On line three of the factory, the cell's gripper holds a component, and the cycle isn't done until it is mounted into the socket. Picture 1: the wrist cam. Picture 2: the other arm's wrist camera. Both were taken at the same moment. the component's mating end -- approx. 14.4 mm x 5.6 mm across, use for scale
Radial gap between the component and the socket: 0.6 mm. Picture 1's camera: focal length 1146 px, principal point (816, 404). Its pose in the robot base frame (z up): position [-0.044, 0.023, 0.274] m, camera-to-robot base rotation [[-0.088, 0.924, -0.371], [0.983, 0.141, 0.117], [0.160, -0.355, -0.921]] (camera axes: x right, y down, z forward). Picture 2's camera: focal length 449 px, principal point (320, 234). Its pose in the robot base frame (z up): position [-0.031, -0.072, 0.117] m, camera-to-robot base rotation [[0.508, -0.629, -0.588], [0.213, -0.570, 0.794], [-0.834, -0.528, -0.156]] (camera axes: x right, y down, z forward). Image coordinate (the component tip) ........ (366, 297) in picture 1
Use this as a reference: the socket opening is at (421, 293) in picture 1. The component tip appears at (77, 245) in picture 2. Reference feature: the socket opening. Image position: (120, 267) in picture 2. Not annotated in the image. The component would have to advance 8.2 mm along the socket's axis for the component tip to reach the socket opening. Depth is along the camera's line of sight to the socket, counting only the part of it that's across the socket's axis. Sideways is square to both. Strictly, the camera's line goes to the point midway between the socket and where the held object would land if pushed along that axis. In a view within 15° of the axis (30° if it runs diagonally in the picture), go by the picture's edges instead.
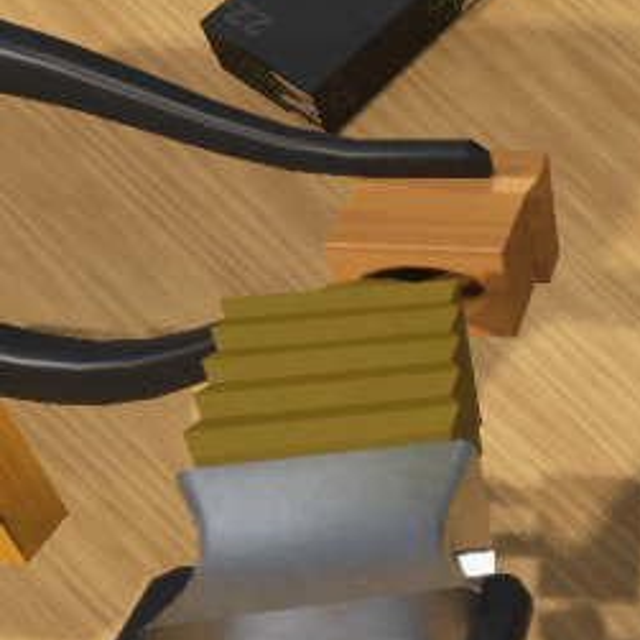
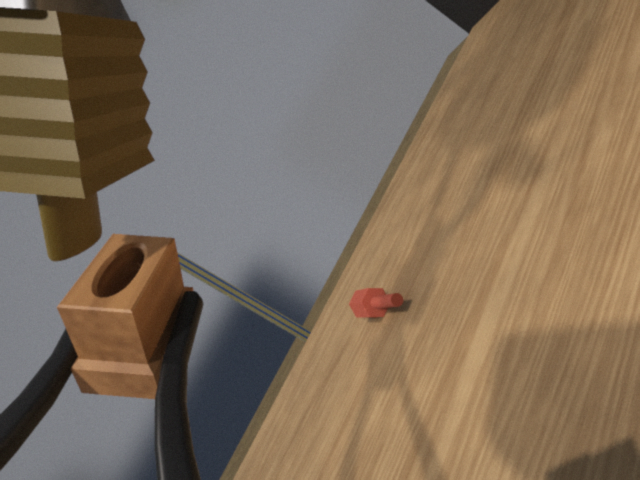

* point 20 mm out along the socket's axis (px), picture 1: (376, 387)
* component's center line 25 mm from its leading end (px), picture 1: (353, 429)
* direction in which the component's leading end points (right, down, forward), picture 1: [-0.24, -0.63, 0.74]
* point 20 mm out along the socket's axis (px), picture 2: (94, 180)
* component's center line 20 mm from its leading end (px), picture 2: (59, 136)
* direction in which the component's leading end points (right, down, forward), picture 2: [-0.06, 0.92, 0.38]
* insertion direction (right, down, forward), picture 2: [-0.03, 0.81, 0.59]
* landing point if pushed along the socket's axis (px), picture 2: (89, 278)
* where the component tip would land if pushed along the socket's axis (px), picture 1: (385, 261)
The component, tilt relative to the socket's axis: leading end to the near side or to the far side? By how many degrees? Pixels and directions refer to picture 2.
11 degrees to the near side
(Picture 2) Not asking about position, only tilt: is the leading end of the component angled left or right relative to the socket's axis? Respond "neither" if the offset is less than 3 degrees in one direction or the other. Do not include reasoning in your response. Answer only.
left
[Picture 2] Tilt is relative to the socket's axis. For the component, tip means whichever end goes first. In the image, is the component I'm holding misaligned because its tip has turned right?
No
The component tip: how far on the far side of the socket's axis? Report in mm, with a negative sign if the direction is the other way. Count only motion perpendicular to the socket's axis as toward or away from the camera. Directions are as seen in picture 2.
-0.4
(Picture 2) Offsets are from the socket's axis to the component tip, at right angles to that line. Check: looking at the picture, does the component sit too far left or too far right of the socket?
Too far left
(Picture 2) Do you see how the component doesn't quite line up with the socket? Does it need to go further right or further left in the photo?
It needs to go further right.
